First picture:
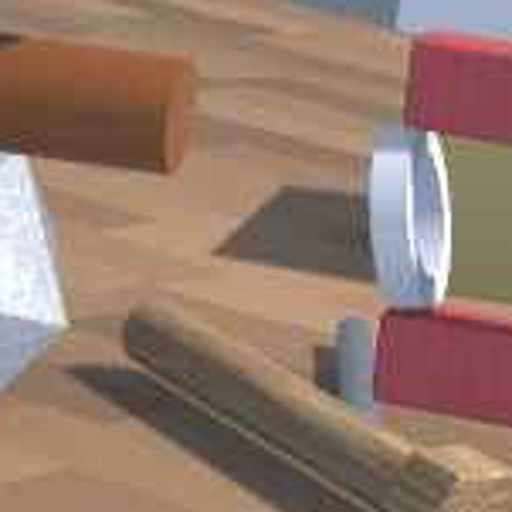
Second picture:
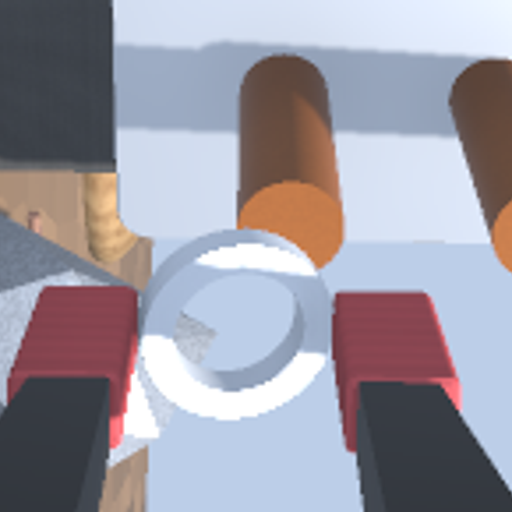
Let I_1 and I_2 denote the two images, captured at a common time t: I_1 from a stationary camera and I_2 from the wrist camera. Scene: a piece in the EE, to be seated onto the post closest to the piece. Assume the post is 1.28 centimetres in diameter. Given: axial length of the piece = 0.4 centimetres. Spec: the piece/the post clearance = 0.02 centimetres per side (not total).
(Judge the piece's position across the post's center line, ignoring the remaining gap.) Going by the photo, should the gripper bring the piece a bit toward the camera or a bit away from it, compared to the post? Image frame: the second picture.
A bit away from the camera, 4 mm.

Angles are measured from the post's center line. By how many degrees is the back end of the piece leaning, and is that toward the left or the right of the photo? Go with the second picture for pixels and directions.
12°, toward the right.

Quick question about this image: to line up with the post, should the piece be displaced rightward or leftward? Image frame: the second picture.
It should be displaced rightward.

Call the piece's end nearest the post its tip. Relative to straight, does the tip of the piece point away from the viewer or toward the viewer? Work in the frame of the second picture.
away

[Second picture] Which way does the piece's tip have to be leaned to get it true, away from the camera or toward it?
Toward

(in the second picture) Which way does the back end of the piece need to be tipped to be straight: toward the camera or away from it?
The back end needs to be tipped away from the camera.
